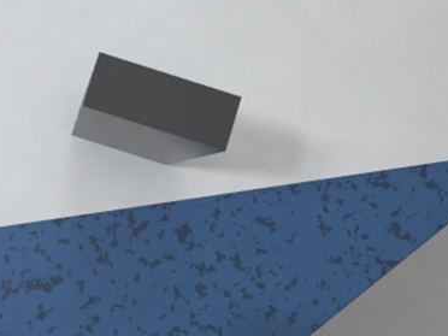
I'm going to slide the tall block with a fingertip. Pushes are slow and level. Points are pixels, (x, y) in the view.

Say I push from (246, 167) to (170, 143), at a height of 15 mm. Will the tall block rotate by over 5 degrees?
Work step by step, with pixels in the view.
In the view, it goes mostly left.
The center of mass is at (139, 119). Projected to the push's height, it's at (128, 129).
The push's line passes through the center of mass.
Pushing left, through the center of mass, slides it with almost no turn.
Answer: No
